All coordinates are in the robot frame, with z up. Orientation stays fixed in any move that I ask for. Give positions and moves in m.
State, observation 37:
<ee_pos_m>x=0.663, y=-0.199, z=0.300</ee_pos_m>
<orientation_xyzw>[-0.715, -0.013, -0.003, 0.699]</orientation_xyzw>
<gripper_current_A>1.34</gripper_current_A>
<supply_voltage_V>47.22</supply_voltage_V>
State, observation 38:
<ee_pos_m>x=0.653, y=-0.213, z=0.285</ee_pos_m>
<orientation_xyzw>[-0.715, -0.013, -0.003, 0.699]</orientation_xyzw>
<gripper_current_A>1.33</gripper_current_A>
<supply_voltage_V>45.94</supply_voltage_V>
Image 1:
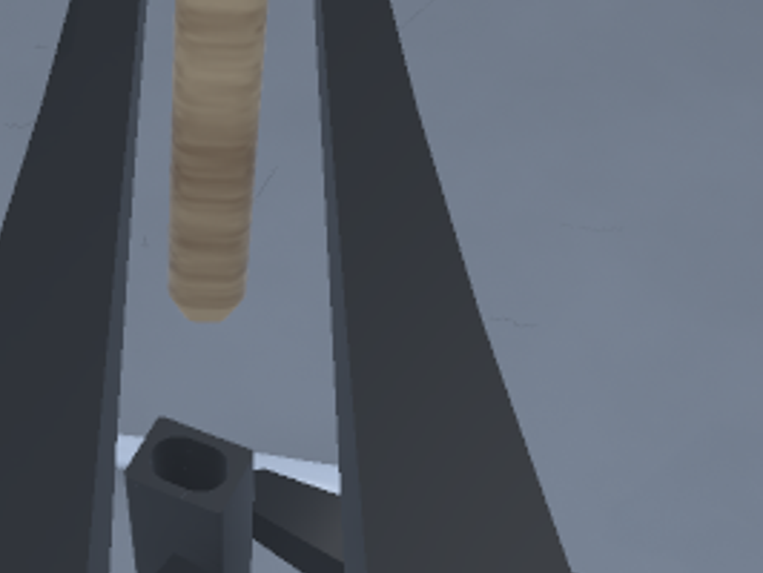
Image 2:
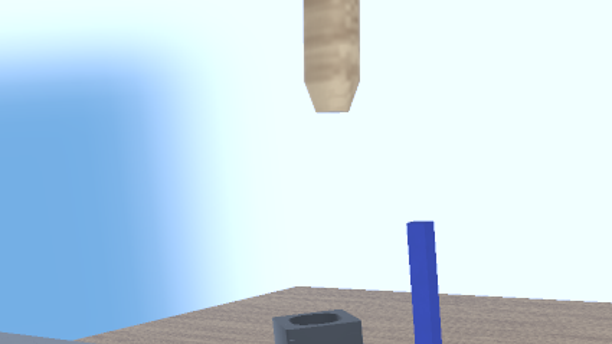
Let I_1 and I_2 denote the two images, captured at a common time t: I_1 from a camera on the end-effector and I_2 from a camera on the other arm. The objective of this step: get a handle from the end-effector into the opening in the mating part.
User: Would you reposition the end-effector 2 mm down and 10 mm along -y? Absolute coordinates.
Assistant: x=0.653, y=-0.223, z=0.283
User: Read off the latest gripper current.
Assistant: 1.33 A
